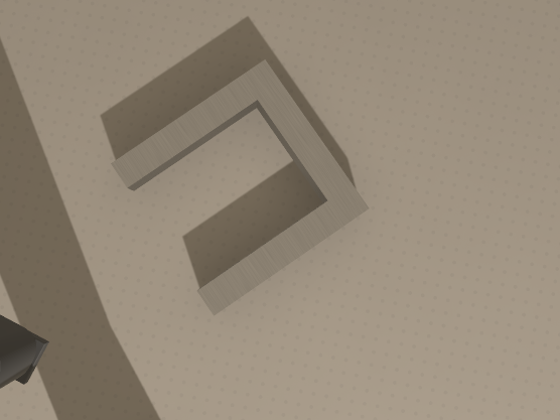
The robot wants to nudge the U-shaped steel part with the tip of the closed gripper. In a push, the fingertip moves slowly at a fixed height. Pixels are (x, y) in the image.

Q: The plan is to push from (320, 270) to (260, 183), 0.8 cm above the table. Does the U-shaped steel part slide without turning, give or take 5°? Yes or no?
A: Yes
